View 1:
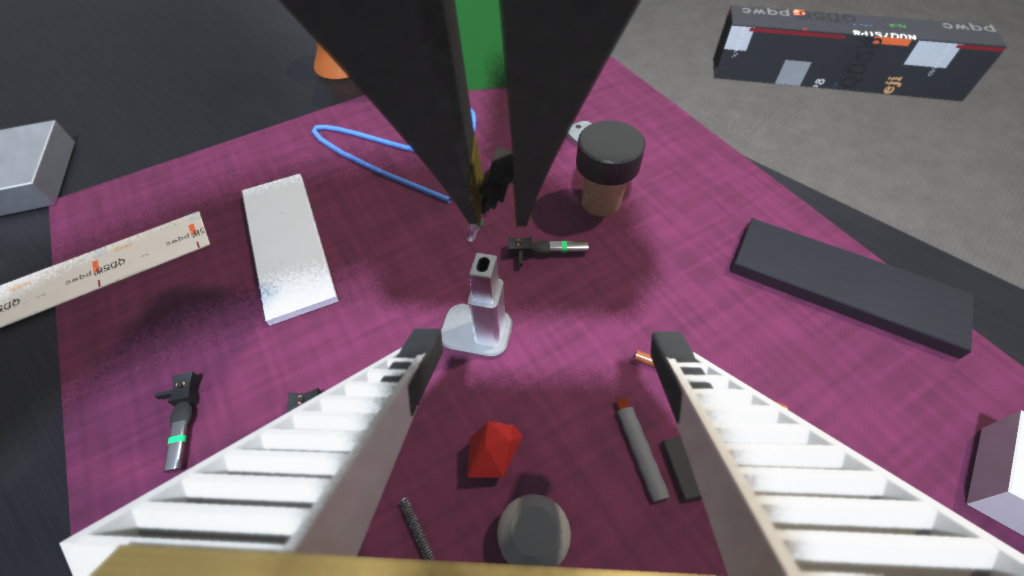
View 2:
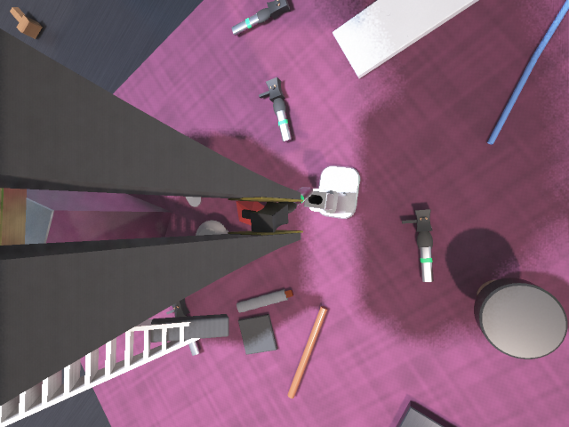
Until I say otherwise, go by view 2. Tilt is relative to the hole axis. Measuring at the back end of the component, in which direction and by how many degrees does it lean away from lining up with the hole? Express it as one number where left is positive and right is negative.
+8.2°

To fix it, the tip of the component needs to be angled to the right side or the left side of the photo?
It needs to be angled to the left side.

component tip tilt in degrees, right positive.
8.2

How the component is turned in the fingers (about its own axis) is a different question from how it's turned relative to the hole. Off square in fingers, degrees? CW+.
+8.8°

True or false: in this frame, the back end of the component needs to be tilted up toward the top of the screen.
True

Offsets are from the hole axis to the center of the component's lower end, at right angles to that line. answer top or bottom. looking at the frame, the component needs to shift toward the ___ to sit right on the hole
bottom

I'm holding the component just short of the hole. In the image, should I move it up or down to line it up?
down
